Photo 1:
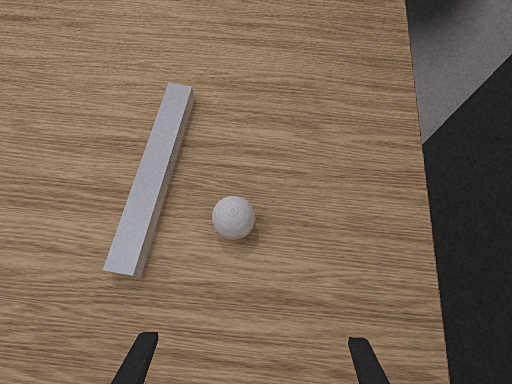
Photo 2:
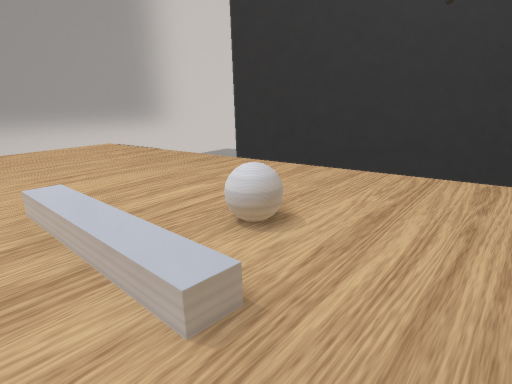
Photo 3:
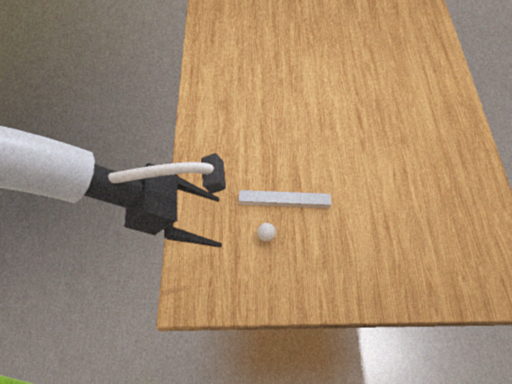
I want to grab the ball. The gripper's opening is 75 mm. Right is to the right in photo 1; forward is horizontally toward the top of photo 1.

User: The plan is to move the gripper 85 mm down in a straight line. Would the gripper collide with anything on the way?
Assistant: No.
